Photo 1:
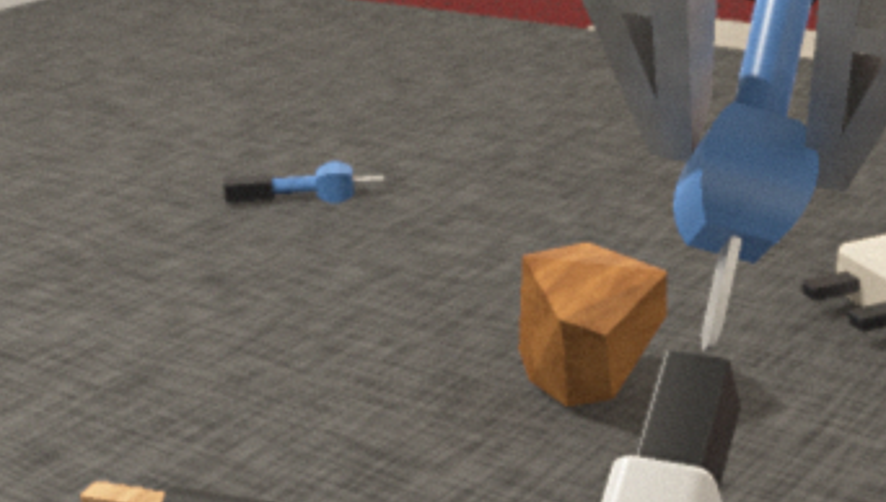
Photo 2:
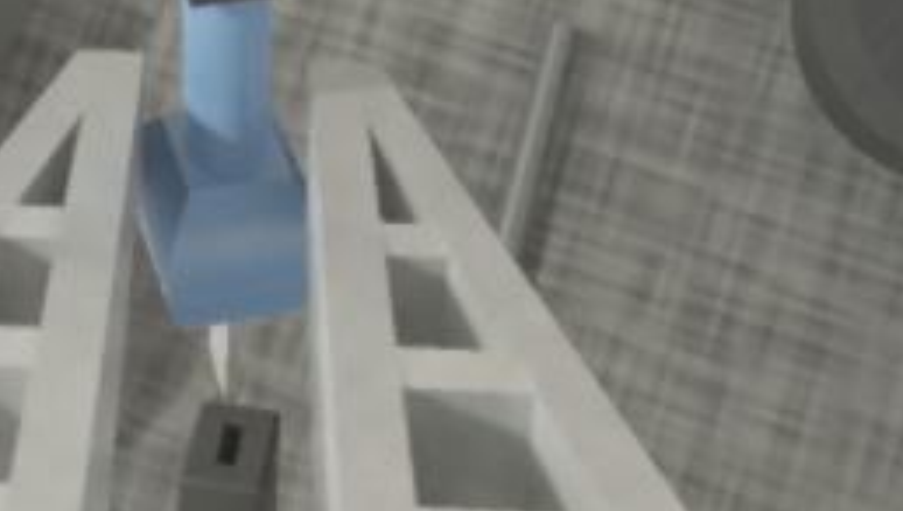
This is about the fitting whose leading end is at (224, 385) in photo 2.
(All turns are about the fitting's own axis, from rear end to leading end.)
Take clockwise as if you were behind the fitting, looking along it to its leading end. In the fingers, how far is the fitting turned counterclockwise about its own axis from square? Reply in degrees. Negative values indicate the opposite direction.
16
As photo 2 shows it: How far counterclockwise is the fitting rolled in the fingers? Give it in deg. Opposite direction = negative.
16
